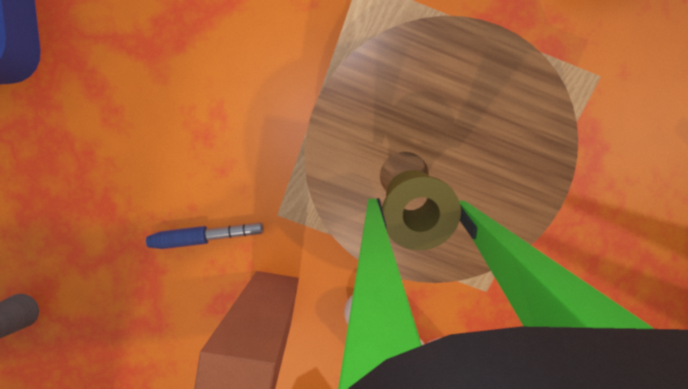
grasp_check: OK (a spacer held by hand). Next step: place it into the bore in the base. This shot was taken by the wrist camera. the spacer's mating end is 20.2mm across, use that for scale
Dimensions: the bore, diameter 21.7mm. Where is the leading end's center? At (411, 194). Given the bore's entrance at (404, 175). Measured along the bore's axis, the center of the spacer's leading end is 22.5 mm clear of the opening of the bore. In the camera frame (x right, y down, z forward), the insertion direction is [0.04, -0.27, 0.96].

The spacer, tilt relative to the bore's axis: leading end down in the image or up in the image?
up

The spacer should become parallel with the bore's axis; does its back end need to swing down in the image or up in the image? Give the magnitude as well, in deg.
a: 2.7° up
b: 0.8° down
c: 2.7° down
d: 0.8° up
a

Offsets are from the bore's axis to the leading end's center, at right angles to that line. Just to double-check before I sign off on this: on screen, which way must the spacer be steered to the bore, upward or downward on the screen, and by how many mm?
Upward, 2 mm

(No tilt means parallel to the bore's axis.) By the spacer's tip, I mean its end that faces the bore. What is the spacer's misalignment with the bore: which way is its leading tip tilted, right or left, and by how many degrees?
Left, 2.7 degrees

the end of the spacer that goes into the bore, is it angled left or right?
left
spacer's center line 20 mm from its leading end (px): (420, 212)
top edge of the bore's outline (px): (405, 151)
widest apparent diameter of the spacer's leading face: 51 px
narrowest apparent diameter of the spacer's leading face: 47 px
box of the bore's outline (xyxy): [379, 151, 428, 198]
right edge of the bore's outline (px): (428, 175)
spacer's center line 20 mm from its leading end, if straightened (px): (417, 210)
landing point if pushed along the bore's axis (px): (405, 180)
